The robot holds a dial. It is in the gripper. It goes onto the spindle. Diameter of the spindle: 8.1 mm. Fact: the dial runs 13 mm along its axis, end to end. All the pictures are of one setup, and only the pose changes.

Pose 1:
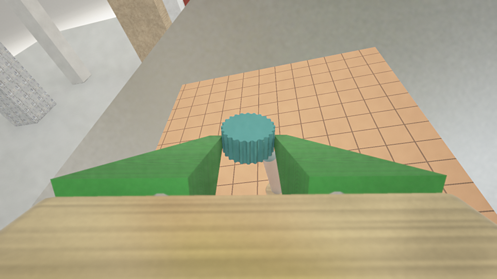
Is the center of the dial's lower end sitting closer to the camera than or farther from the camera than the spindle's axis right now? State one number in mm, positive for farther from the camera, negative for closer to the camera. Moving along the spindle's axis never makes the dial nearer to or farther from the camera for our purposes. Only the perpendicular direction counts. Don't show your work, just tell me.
1.8
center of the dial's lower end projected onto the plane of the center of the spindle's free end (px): (251, 158)
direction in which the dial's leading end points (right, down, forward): [0.01, 0.81, 0.59]

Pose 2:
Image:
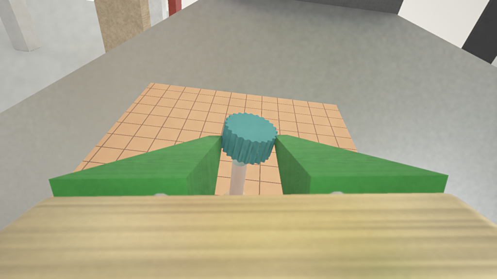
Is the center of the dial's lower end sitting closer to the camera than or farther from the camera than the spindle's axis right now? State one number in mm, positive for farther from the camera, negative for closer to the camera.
0.3
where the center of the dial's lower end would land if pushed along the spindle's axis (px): (243, 161)
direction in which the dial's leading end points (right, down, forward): [-0.23, 0.80, 0.55]

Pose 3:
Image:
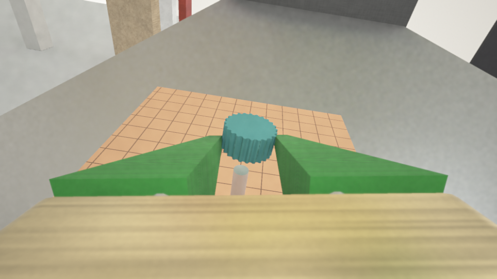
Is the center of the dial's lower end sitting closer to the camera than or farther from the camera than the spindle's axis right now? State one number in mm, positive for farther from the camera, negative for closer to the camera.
2.6
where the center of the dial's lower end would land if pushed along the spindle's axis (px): (243, 166)
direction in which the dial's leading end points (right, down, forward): [-0.18, 0.83, 0.53]
